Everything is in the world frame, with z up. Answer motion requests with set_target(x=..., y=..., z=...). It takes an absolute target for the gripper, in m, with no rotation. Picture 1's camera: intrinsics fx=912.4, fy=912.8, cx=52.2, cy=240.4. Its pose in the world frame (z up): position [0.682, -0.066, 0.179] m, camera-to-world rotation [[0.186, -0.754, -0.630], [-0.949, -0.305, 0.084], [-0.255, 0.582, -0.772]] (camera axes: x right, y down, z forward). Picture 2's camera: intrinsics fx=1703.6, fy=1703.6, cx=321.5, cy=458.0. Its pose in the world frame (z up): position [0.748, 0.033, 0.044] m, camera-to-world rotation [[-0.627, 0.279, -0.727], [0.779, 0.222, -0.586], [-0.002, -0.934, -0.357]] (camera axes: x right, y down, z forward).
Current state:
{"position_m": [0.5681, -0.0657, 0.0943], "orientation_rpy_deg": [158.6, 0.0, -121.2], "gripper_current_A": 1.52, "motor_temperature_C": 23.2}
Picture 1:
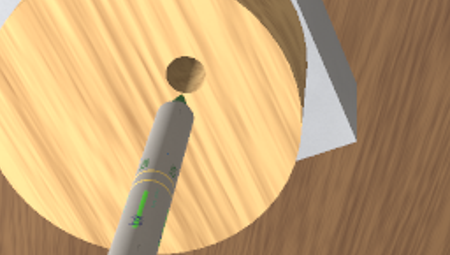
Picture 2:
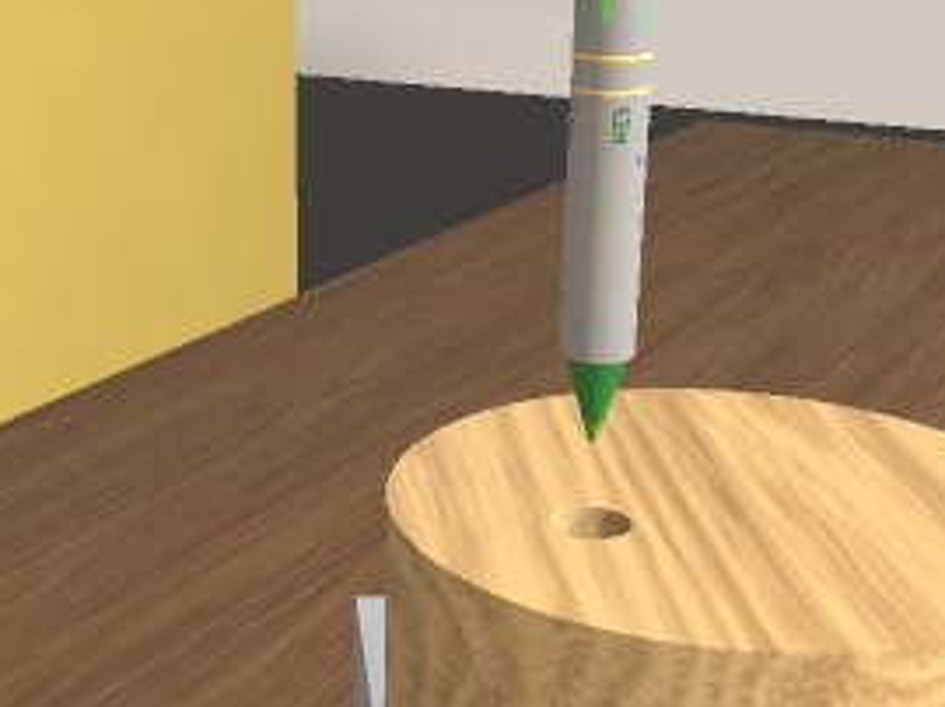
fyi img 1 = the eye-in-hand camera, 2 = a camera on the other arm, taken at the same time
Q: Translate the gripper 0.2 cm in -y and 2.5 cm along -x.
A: set_target(x=0.5431, y=-0.0677, z=0.0943)
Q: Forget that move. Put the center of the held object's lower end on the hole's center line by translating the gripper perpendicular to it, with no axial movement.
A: set_target(x=0.5685, y=-0.0651, z=0.0943)
